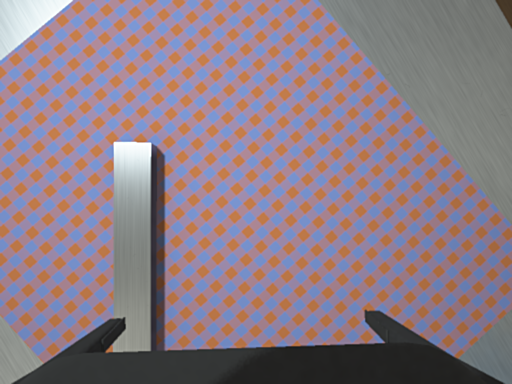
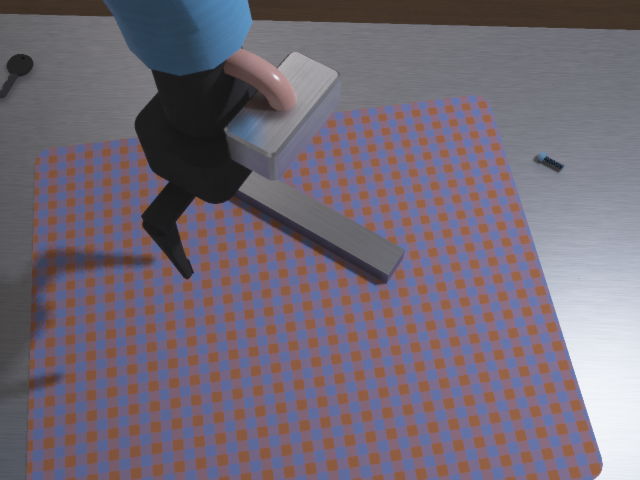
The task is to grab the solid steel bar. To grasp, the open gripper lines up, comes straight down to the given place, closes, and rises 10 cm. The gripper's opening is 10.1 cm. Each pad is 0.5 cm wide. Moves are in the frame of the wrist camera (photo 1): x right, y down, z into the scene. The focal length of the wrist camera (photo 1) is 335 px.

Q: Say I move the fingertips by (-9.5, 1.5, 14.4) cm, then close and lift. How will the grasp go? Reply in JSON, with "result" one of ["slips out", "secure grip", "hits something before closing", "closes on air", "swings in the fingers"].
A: {"result": "secure grip"}

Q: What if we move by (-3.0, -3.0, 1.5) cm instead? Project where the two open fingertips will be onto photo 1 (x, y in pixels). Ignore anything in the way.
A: (74, 244) and (291, 240)

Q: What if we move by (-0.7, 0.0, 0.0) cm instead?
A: (108, 323) and (347, 316)

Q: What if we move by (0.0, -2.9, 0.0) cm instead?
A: (126, 254) and (364, 248)
